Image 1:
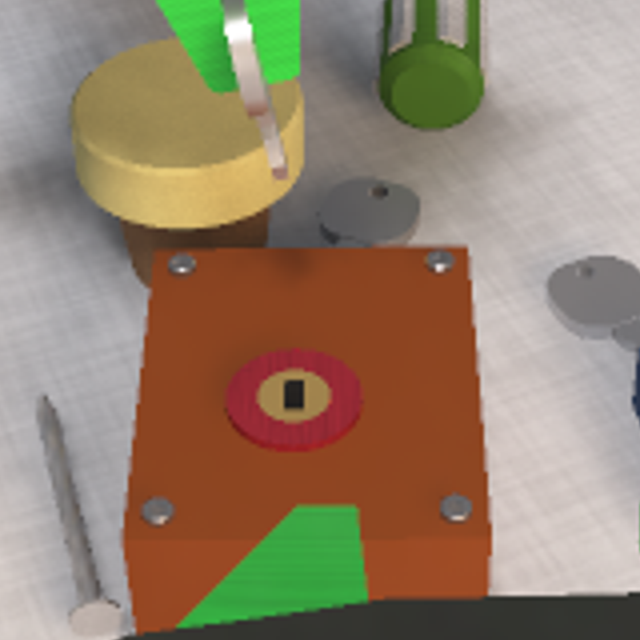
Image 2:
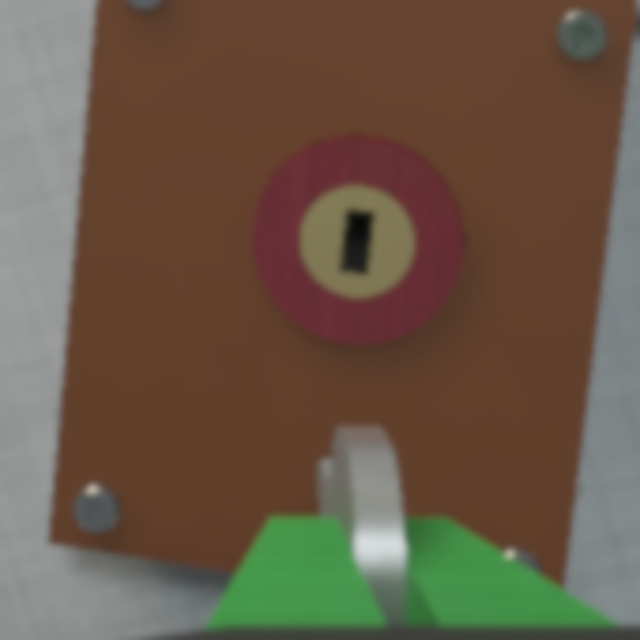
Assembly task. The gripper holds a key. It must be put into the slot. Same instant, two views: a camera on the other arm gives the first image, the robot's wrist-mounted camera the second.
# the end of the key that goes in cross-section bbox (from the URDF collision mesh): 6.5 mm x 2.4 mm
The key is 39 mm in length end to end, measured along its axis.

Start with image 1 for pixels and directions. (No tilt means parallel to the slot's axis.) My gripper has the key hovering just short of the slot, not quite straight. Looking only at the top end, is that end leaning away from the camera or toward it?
Toward the camera.
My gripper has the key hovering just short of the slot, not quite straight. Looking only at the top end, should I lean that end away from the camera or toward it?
Away from the camera.
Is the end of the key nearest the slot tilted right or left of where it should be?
right
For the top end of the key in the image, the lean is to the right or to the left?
left
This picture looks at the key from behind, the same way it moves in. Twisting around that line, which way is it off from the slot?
Counterclockwise.
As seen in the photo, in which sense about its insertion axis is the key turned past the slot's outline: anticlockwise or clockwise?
anticlockwise
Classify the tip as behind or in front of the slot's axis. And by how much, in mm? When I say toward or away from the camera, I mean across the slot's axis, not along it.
11.8 mm behind
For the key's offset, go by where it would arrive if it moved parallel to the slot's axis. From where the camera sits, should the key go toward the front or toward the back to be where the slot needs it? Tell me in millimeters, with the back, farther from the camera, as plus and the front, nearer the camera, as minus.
-11.8 mm
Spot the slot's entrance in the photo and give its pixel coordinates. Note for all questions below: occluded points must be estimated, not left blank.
(294, 395)
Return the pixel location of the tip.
(281, 175)
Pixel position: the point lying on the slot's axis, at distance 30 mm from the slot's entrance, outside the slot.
(287, 262)
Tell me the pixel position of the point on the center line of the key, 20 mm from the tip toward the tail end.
(257, 86)
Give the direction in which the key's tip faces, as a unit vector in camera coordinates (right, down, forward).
[0.17, 0.75, 0.64]
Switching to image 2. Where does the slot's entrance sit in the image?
(357, 241)
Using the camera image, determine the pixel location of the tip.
(331, 474)
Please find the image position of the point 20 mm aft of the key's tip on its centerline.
(353, 537)
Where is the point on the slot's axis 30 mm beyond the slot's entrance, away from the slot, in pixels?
(339, 322)
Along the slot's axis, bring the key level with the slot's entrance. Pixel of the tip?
(354, 345)
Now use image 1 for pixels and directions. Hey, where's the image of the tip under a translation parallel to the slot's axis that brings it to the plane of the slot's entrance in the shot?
(289, 348)
